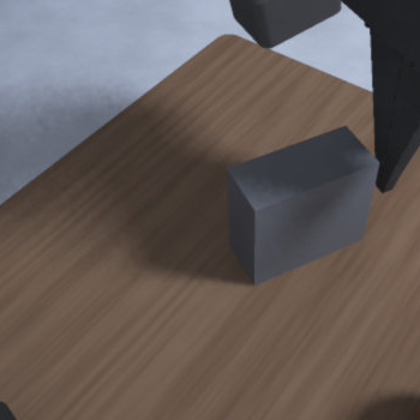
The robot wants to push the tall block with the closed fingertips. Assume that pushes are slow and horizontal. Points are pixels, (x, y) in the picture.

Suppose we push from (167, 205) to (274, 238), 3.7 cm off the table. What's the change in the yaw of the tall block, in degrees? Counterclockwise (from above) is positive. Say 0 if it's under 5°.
19
